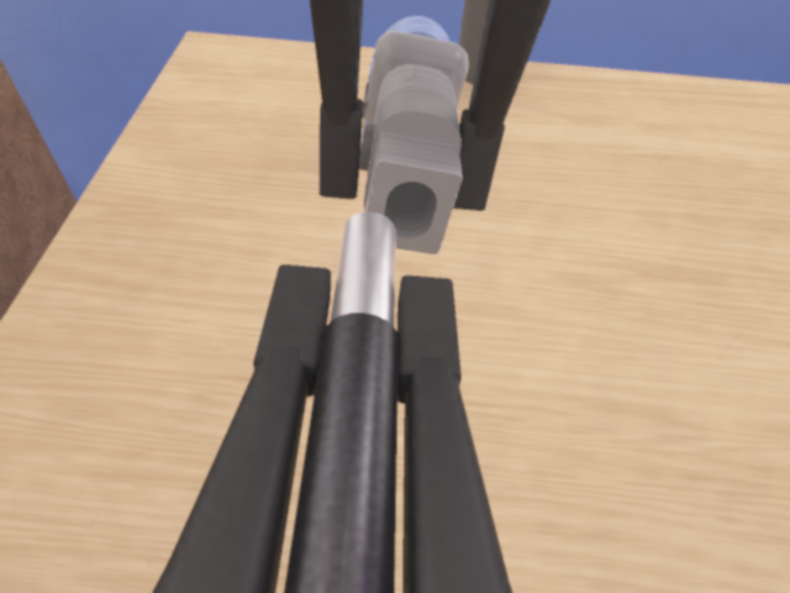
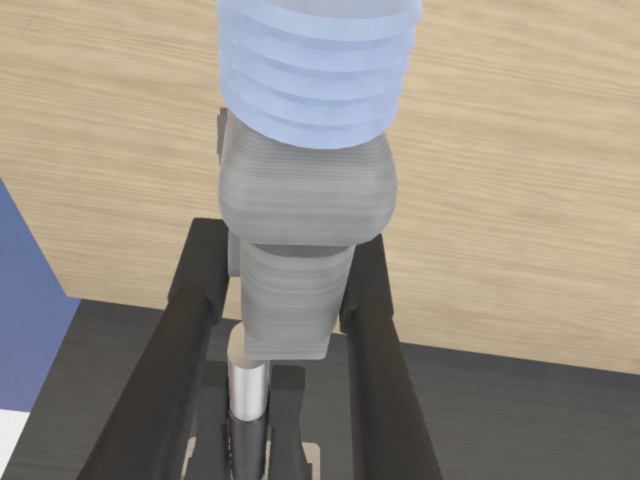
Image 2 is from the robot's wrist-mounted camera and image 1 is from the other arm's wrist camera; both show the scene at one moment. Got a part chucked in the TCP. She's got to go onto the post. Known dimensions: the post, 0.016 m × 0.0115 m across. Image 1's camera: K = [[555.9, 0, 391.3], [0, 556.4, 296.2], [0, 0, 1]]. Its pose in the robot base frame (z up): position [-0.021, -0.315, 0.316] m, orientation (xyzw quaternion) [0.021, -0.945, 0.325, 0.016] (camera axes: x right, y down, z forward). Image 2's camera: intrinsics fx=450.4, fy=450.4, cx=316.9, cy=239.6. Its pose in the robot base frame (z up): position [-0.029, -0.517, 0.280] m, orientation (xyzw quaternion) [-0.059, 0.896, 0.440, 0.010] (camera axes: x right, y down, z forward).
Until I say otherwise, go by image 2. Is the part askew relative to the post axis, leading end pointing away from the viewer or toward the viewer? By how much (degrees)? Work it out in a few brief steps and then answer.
Leading end at x=284, y=318
50 mm back along its center line: x=301, y=156
If it were straight, that would be at x=300, y=152
The difference has a component of 3.9 px toward the viewer
At about 3.02 px/mm, that's 3.9 / 3.02 = 1.3 mm
Its back end leans asin(1.3 / 50) = 1° that way, so its leading end points away from the viewer
So: away, 1°
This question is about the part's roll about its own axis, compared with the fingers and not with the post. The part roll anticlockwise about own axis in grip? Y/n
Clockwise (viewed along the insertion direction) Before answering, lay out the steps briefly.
Across its leading end, its midline runs from x=246, y=318 to x=322, y=318
Square in the fingers, that would run from x=246, y=315 to x=322, y=321
So it's rolled about 5° anticlockwise
So: yes
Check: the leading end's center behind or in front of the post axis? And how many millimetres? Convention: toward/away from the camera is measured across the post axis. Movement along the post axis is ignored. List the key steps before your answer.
Image 2: leading end at x=284, y=318, post at x=249, y=343
Image 1: leading end at x=409, y=211, post at x=369, y=242
Let g be the gap along the axis, d the offset away from image 2's camera, and s the offset to the right in image 2
s ≈ 8.9 mm
In image 2 it looks 6.1 mm out along the axis: 0.55 g + 0.83 d - 0.05 s = 6.1
In image 1 it looks 8.1 mm out along the axis: 0.61 g - 0.79 d - 0.04 s = 8.1
Solving: g = 13.0 mm, d = -0.7 mm
So: in front, 0.7 mm
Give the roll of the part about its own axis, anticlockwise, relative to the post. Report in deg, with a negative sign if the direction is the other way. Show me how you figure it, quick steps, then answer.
Across its leading end, its midline runs from x=246, y=318 to x=322, y=318
Matched to the post, that would run from x=246, y=315 to x=322, y=321
So it's rolled about 5° anticlockwise
So: 5
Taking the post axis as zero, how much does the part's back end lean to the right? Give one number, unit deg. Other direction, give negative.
0
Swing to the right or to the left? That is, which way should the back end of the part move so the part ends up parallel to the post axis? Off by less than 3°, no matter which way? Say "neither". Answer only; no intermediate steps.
neither
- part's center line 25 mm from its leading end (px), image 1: x=410, y=156
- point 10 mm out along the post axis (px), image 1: x=371, y=216
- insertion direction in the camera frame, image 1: [-0.02, 0.68, -0.73]
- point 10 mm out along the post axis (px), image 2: x=249, y=321
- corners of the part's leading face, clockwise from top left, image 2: x=247, y=282, x=318, y=282, x=326, y=359, x=244, y=360
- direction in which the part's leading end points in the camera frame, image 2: [-0.11, 0.71, 0.70]
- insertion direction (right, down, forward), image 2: [-0.11, 0.72, 0.68]
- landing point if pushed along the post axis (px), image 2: x=281, y=346
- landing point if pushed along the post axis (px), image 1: x=409, y=244
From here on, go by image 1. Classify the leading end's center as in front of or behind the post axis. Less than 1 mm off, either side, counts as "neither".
neither
